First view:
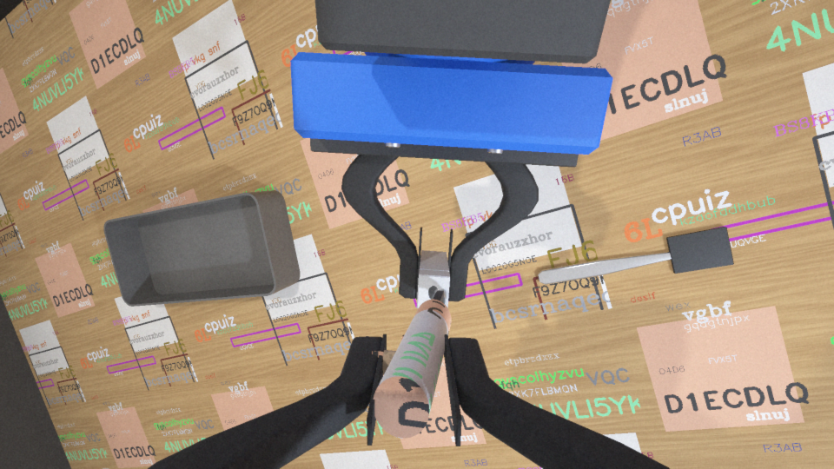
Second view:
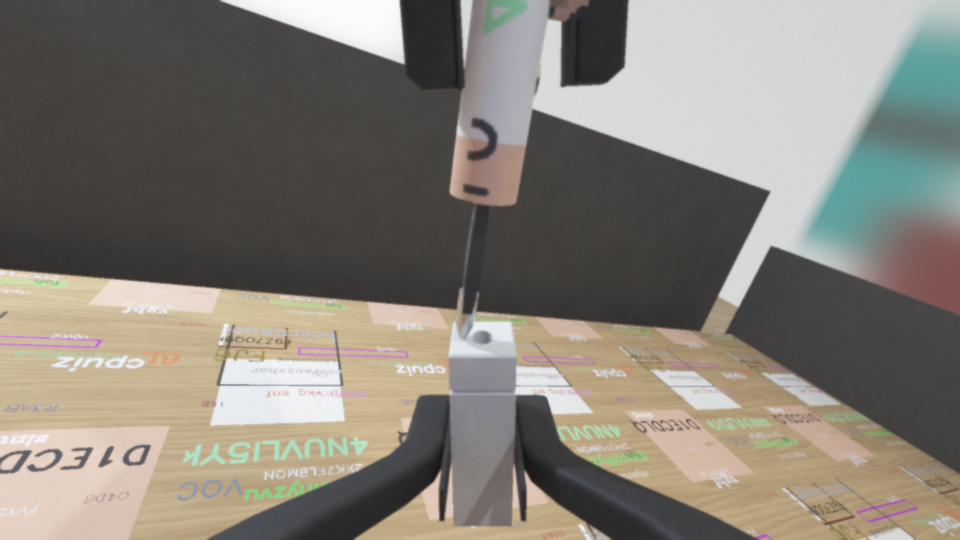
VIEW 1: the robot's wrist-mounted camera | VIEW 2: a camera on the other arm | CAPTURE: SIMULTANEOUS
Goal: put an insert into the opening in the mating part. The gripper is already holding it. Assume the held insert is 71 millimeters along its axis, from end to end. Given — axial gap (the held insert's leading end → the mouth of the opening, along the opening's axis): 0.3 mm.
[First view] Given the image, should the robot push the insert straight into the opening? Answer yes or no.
No. Tilt the insert's back end 8.0 degrees to the right and 2.8 degrees away from the viewer, pivoting on its tip. Twist it 2.5 degrees clockwise, as seen from its back end. Shift the insert 0.4 cm to the left. Then push it straight in.
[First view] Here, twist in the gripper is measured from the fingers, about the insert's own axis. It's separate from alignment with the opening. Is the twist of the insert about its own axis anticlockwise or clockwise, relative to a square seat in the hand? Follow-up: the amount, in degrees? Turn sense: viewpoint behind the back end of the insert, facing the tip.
0.3 degrees clockwise
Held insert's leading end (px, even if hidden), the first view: [443, 292]
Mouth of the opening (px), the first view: [433, 292]
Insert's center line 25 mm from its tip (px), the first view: [434, 317]
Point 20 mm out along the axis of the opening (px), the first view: [433, 314]
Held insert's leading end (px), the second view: [462, 336]
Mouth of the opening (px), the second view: [482, 336]
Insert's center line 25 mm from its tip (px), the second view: [481, 204]
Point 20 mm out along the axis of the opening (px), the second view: [482, 232]
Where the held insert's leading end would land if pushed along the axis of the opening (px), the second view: [462, 337]
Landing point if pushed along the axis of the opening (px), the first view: [443, 292]
